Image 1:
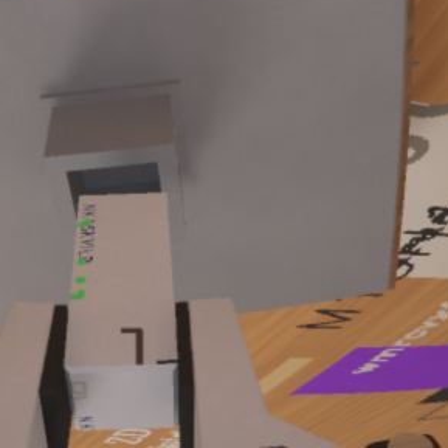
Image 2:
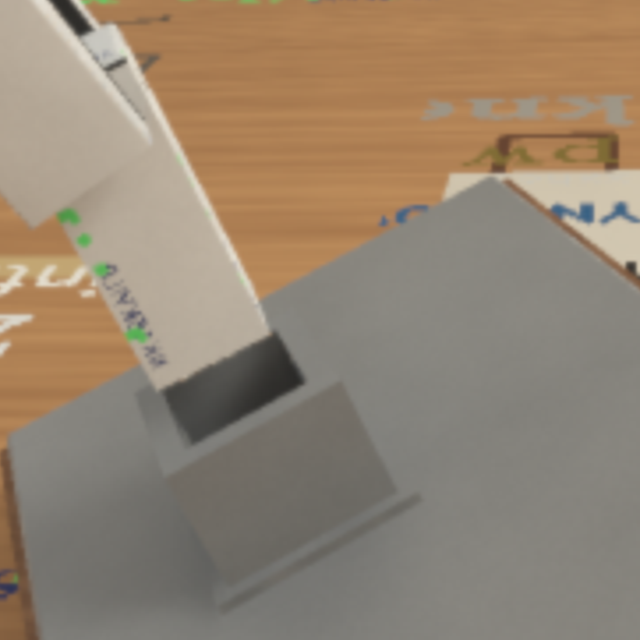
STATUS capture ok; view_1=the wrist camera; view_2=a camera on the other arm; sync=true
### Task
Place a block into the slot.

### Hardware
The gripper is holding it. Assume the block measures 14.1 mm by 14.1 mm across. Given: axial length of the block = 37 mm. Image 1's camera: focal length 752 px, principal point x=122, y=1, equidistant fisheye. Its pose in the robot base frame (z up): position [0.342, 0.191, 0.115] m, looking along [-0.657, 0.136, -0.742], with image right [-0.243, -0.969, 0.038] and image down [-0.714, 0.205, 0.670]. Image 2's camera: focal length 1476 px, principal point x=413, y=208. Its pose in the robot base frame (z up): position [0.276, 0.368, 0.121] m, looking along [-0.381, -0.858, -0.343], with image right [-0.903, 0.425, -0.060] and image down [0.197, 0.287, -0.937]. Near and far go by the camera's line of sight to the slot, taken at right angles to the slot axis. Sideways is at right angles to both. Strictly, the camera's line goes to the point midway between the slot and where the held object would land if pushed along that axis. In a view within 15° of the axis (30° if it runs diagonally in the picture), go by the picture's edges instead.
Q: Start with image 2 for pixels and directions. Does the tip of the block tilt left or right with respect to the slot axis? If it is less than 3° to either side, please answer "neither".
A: neither
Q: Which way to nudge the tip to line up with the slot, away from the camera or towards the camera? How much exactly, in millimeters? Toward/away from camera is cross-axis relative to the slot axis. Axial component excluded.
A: towards, 1.3 mm
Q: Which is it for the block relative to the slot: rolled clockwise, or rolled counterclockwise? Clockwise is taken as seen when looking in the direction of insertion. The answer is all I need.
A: clockwise
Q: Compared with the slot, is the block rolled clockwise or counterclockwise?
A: clockwise
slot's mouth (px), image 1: x=117, y=202
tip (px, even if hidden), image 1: x=125, y=225
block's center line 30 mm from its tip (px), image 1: x=124, y=361
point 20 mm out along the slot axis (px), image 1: x=116, y=281
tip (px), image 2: x=208, y=340
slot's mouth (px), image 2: x=232, y=387
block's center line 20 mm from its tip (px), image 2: x=131, y=197
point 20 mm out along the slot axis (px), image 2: x=157, y=248
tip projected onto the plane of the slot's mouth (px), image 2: x=231, y=382
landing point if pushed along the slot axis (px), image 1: x=125, y=202
